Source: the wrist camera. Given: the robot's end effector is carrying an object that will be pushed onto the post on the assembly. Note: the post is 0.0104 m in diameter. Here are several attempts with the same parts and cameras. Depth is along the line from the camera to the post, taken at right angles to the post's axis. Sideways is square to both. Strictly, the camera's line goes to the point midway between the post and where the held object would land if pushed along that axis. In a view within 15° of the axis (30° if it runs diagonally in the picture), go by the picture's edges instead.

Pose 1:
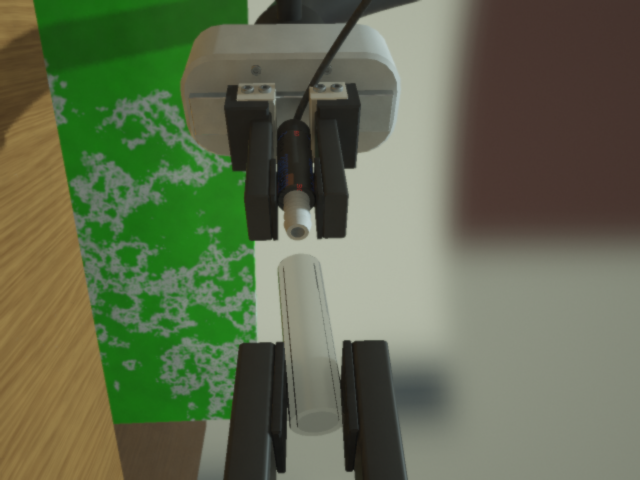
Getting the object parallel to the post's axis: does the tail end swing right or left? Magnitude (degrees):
3° left
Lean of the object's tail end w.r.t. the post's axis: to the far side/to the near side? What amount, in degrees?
0°
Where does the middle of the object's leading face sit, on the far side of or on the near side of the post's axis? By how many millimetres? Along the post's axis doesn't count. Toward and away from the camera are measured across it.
1.4 mm to the near side
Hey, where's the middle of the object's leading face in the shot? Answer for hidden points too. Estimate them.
(299, 268)
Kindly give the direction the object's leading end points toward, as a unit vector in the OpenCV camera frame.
[-0.12, -0.67, 0.73]

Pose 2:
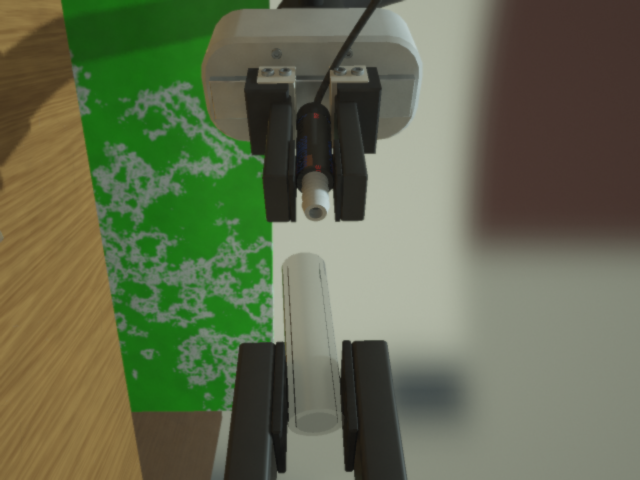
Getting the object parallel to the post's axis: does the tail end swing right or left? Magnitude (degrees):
4° left
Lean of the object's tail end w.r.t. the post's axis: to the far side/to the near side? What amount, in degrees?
0°
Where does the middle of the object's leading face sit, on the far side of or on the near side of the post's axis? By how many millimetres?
3.9 mm to the far side
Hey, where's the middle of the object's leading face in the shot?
(303, 267)
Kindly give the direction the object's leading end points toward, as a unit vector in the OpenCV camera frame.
[-0.09, -0.69, 0.72]

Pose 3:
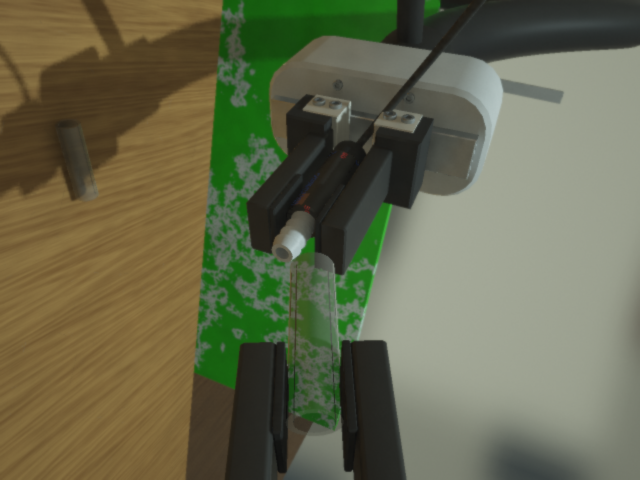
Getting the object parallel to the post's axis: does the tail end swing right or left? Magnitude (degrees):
23° left
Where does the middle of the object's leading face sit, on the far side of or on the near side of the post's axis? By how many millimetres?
6.2 mm to the near side
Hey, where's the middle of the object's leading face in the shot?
(312, 267)
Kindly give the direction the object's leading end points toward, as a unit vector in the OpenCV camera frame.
[-0.02, -0.69, 0.73]

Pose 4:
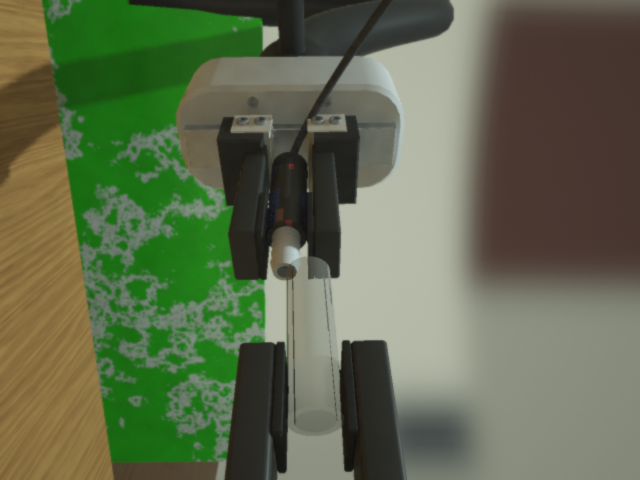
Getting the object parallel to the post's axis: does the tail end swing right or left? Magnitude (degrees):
2° left
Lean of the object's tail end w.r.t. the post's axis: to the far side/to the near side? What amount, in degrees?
1° to the far side
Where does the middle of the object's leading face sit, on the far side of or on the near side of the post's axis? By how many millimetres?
0.6 mm to the near side
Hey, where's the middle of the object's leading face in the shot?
(308, 271)
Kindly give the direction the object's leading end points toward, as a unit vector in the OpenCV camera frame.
[-0.05, -0.65, 0.76]
